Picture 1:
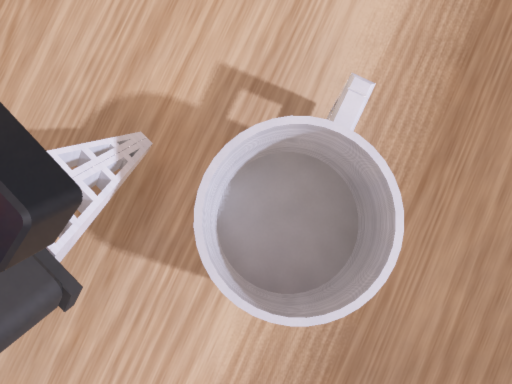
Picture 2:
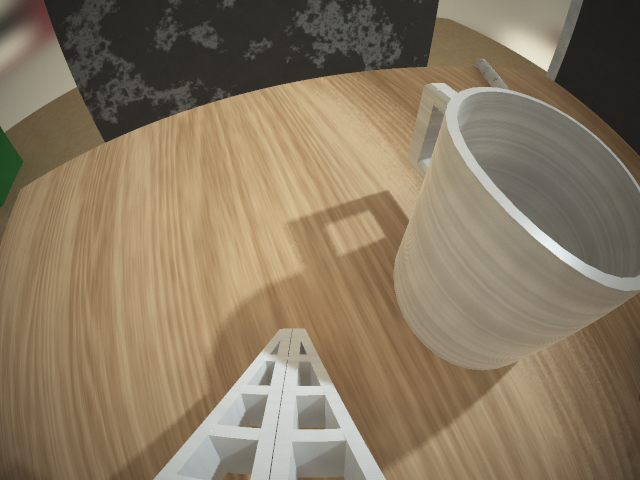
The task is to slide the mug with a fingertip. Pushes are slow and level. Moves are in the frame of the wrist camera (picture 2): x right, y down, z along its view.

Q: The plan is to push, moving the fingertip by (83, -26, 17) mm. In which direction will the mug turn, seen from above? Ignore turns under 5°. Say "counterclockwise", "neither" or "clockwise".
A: neither
